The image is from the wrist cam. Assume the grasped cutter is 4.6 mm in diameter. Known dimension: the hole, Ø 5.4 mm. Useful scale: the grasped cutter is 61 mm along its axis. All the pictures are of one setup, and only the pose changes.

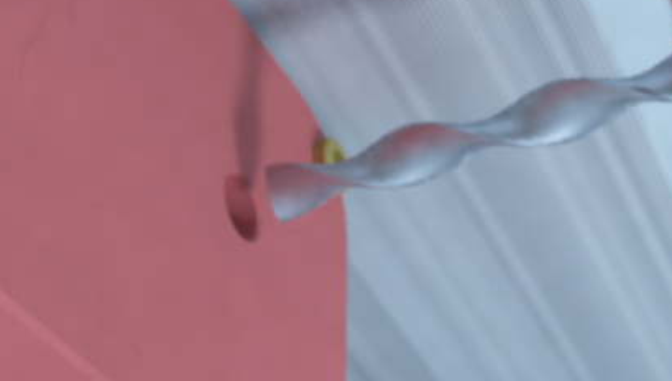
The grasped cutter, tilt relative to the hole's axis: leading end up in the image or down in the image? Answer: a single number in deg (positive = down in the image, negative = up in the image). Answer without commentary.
0
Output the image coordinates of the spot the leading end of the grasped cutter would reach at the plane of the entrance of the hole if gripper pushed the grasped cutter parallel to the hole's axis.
(242, 203)
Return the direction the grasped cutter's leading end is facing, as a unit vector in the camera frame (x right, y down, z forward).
[-0.91, 0.29, 0.31]
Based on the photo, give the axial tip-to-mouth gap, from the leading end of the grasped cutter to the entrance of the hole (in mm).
2.9 mm

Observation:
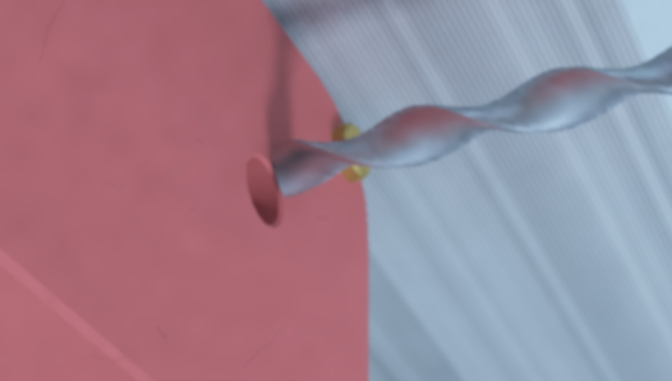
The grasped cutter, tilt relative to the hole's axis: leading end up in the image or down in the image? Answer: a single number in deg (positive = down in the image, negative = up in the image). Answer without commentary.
-3
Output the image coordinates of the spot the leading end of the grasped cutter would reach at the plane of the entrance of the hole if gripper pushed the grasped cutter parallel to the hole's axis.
(277, 170)
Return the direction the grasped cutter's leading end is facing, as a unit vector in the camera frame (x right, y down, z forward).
[-0.90, 0.25, 0.36]
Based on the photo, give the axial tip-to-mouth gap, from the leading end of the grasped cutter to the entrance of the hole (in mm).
0.3 mm

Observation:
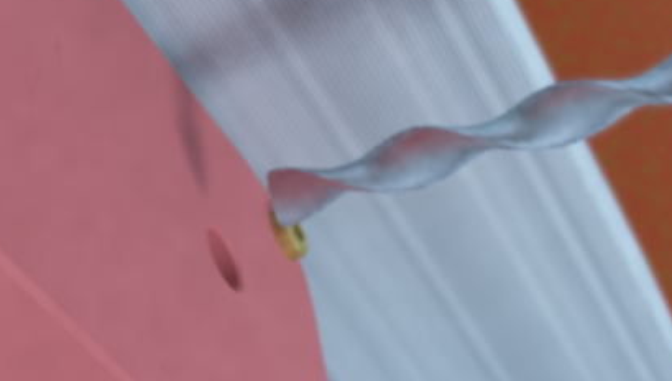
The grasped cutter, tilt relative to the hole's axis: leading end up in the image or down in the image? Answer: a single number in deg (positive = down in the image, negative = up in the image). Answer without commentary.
-8
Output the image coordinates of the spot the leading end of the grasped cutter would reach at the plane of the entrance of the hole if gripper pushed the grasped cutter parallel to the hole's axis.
(202, 234)
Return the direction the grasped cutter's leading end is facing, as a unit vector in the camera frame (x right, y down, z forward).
[-0.90, 0.29, 0.31]
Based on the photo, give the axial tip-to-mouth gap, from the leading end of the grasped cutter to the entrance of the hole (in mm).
6.6 mm

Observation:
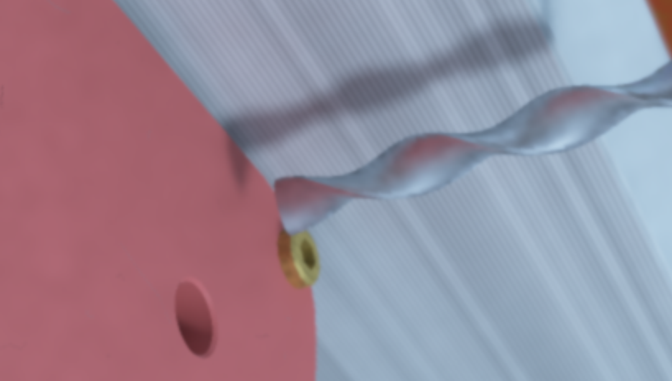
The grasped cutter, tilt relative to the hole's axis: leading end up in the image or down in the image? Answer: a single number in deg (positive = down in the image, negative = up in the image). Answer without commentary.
1
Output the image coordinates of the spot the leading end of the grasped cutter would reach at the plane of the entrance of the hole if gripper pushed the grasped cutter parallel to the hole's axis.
(231, 222)
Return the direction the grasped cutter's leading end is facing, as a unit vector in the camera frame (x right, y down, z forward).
[-0.89, 0.31, 0.33]
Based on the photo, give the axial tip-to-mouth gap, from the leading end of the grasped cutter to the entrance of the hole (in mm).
4.6 mm

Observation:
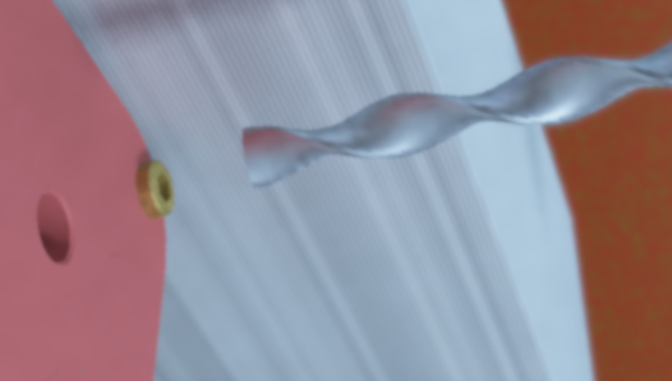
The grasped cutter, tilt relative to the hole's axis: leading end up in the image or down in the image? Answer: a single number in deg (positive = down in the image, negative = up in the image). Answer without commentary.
0
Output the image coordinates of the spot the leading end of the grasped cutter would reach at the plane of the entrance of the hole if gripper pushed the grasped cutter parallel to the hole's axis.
(49, 201)
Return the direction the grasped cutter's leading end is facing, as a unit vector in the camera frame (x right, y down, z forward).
[-0.95, 0.22, 0.21]
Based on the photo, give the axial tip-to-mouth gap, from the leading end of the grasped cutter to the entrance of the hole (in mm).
16.5 mm
